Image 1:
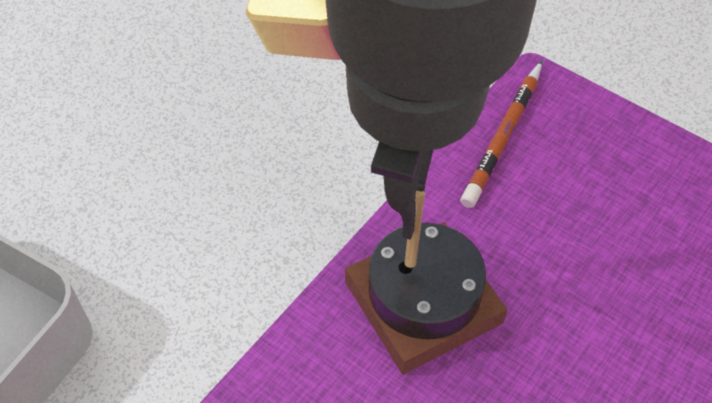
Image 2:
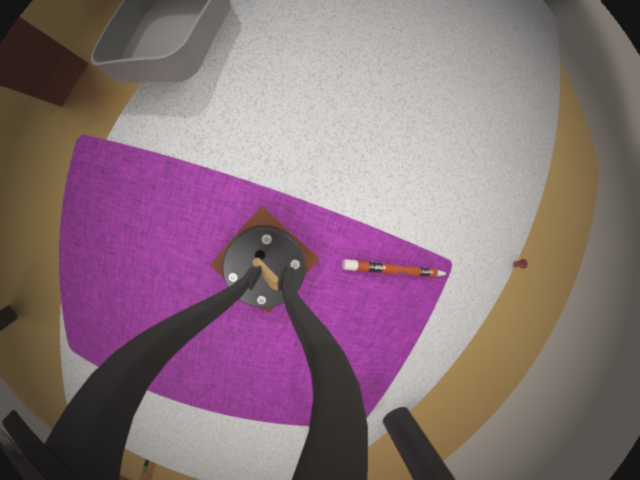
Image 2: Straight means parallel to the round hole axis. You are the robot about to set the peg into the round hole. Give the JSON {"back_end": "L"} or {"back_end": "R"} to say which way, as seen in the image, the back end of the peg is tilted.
{"back_end": "R"}
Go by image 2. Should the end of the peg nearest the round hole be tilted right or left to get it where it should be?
right
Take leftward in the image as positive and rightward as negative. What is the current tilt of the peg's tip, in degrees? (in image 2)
13°
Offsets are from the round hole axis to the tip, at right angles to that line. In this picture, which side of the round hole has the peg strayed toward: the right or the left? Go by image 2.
It has strayed toward the left.
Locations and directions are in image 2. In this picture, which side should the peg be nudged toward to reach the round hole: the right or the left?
It should be nudged toward the right.
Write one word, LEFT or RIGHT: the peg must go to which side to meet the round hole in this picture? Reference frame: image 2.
RIGHT
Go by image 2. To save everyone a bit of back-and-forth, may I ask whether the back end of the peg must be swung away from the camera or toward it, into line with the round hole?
Away
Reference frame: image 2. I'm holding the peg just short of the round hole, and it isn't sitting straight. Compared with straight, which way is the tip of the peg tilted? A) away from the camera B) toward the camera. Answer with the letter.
A
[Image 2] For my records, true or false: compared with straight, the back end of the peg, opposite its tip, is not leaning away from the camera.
True
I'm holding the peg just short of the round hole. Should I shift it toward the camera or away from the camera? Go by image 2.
I should shift it toward the camera.
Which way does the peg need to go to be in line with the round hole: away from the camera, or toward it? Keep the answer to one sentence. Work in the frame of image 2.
It needs to go toward the camera.
